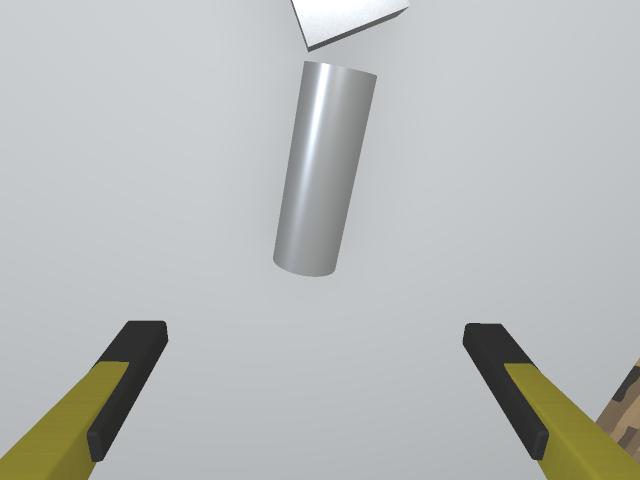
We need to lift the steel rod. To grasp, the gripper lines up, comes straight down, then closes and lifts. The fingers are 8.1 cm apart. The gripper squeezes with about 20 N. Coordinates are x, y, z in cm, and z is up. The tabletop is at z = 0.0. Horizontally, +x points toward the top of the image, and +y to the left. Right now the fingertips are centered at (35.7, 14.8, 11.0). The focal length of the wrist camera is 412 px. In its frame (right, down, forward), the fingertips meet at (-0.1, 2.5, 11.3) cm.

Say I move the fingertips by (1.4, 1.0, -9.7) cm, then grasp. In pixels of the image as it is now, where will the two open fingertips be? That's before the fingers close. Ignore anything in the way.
(207, 195) and (375, 198)

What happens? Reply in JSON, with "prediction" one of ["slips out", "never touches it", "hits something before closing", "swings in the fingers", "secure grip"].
{"prediction": "secure grip"}
